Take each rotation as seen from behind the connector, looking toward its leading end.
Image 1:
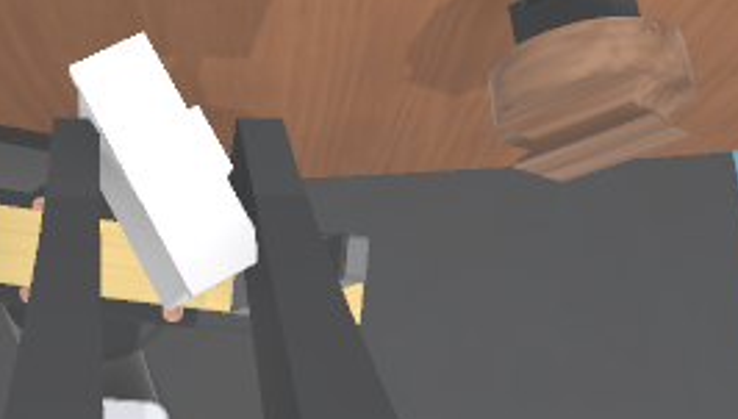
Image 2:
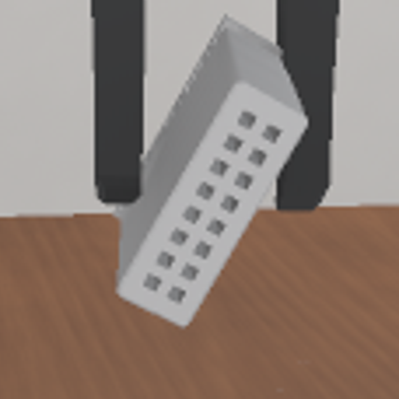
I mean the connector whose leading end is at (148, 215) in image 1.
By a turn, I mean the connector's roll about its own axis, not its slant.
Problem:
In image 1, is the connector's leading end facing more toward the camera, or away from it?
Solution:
Away
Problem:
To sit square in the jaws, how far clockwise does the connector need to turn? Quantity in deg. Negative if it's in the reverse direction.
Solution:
27
